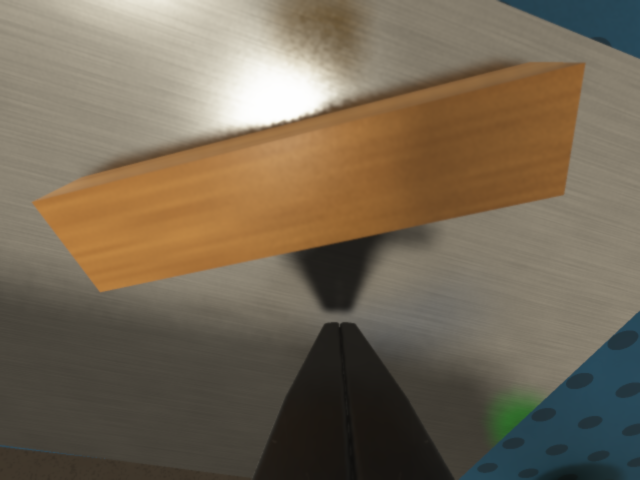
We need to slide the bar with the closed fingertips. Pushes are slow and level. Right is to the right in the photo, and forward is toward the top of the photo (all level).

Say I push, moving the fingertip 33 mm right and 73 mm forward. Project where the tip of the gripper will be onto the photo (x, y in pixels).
(460, 139)

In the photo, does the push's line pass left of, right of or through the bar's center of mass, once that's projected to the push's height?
Right of it

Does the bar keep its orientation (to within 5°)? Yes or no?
No
